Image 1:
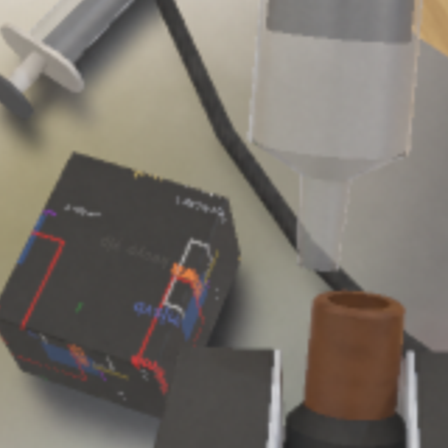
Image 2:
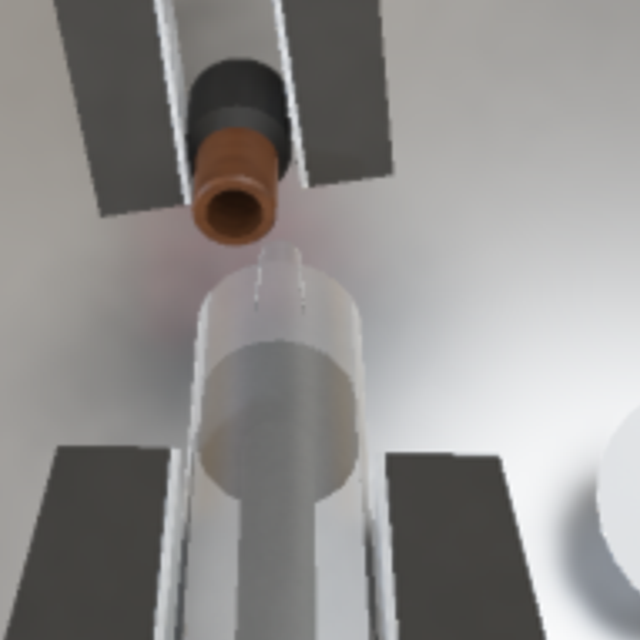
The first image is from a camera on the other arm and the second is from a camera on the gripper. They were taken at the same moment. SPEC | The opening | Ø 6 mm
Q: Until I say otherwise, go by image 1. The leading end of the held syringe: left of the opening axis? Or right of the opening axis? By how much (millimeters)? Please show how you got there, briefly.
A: Tip at [317, 266], opening at [359, 301]
Gap along the axis ≈ 2.0 mm
Pushed straight in, it lands at [315, 286]
Its miss has a component of 44.3 px left
Scale that way ≈ 10.49 px/mm
Offset = 44.3 / 10.49 = 4.2 mm
Answer: 4.2 mm left
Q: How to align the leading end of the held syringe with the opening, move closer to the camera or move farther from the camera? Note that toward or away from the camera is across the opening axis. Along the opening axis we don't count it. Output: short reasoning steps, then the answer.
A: Image 1: tip at [317, 266], opening at [359, 301]
Image 2: tip at [279, 255], opening at [234, 213]
Let g be the gap along the axis, d the offset away from image 1's camera, and s the offset to the right in image 1
s ≈ -4.2 mm
In image 1 it looks 2.9 mm out along the axis: 0.97 g + 0.23 d = 2.9
In image 2 it looks 4.0 mm out along the axis: 0.57 g + 0.81 d + 0.14 s = 4.0
Solving: g = 2.0 mm, d = 4.3 mm
Answer: closer
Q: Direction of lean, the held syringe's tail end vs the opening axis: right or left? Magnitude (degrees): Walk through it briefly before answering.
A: Tip at [317, 266]
20 mm back along its center line: [335, 60]
If it were straight, that would be at [335, 60]
The difference has a component of 0.0 px left
At about 10.33 px/mm, that's 0.0 / 10.33 = 0.0 mm
Its tail end leans asin(0.0 / 20) = 0° that way
Answer: 0 deg
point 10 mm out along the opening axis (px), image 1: [368, 195]
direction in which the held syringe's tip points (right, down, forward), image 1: [-0.09, 1.00, 0.01]
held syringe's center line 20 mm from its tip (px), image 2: [278, 384]
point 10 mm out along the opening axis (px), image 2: [231, 272]
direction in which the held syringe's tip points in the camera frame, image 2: [0.05, -0.45, 0.89]
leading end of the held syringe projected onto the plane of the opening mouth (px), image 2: [280, 244]
